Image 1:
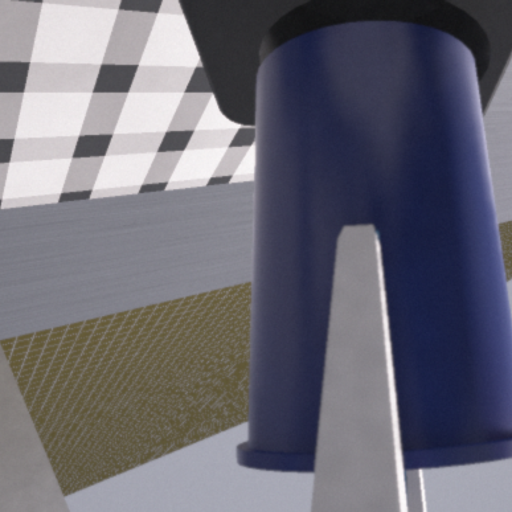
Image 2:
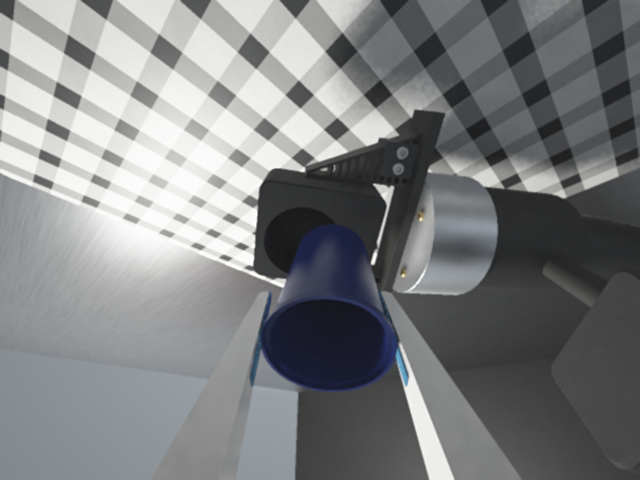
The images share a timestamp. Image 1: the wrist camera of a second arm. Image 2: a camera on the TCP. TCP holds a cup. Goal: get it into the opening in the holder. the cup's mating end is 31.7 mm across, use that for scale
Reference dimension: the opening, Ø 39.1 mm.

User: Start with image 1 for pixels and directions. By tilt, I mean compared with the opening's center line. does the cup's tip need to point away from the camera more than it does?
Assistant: yes
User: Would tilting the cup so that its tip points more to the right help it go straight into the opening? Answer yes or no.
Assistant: yes
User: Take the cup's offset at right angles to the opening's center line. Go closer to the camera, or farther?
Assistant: Farther.
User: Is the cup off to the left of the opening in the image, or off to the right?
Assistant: It's off to the left.
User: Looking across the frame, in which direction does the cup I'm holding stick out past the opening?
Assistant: To the left.
